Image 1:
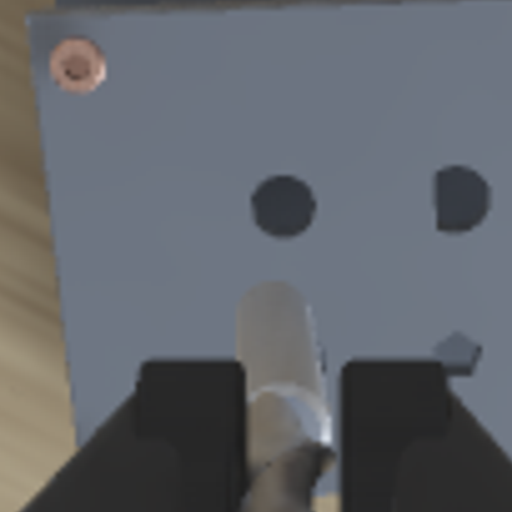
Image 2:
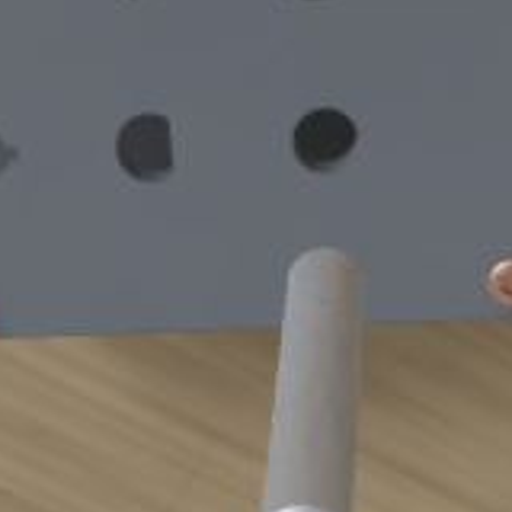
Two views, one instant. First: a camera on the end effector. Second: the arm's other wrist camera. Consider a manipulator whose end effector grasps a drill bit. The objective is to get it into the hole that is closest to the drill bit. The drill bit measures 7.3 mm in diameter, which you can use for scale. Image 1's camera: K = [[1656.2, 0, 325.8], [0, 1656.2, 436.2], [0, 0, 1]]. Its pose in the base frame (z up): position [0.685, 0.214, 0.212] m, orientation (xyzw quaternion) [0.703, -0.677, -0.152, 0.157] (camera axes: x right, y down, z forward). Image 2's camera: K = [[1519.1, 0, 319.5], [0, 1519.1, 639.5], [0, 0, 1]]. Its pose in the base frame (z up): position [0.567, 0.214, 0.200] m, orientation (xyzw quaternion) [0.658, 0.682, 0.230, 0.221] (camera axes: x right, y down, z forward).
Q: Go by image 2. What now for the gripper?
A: Tilt the drill bit's tail end 3° right and 8° towards the camera, pivoting on its leading end. Move the drill bit 1 mm towards the camera. Then slide it straight in.
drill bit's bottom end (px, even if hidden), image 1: x=273, y=315
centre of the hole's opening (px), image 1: x=283, y=207
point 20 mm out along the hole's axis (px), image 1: x=278, y=264
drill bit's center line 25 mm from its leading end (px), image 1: x=279, y=384
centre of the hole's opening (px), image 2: x=325, y=141
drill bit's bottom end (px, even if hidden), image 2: x=326, y=278
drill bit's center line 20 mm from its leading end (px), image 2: x=316, y=403
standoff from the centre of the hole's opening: 37 mm
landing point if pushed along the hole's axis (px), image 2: x=325, y=146
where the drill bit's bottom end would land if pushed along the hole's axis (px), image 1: x=283, y=202
